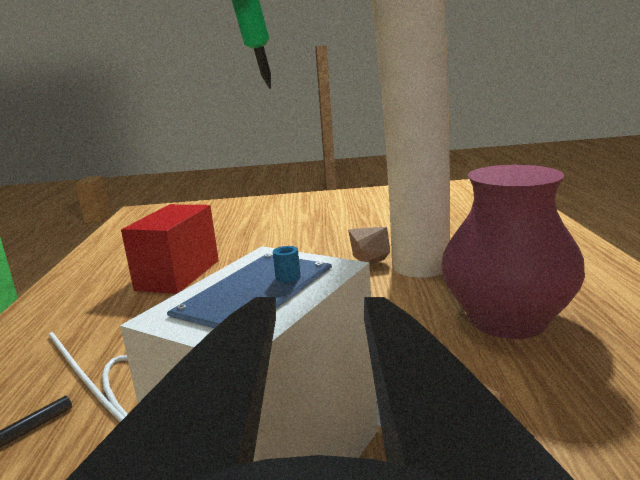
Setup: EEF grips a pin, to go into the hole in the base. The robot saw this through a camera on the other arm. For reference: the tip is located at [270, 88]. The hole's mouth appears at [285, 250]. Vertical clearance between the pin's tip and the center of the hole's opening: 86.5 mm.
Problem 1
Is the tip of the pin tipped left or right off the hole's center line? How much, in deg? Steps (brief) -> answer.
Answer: Tip at [270, 88]
30 mm back along its center line: [253, 27]
If it were straight, that would be at [263, 24]
The difference has a component of 10.3 px left
At about 2.1 px/mm, that's 10.3 / 2.1 = 4.9 mm
Its top leans asin(4.9 / 30) = 9° that way, so its tip points right
=> Right, 9°
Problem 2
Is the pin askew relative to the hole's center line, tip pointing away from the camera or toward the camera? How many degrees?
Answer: Away, 15°
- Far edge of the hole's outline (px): [285, 248]
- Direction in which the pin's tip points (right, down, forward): [0.21, 0.80, 0.57]
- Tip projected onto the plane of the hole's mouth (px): [286, 249]
